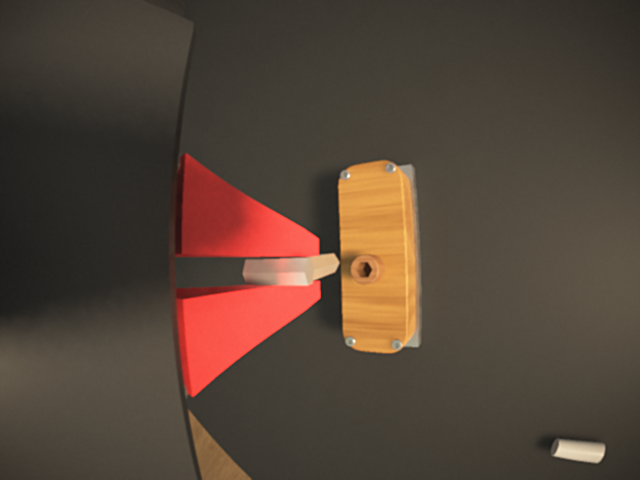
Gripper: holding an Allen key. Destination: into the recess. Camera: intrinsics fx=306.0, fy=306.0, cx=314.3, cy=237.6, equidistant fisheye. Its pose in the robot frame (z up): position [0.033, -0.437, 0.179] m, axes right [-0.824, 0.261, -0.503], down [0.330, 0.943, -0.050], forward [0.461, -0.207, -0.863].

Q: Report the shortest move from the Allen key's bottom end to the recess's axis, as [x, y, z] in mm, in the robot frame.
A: [0.7, 4.1, 0.0]
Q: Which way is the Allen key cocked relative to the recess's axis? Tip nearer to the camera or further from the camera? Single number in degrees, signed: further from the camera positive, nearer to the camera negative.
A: 14
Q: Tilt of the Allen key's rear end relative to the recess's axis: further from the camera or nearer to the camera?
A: nearer
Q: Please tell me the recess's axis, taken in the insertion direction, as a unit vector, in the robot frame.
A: [0.00, 0.00, -1.00]
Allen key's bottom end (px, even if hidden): [329, 262]
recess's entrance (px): [364, 269]
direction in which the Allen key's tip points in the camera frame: [0.28, 0.02, 0.96]
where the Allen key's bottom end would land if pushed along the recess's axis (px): [362, 261]
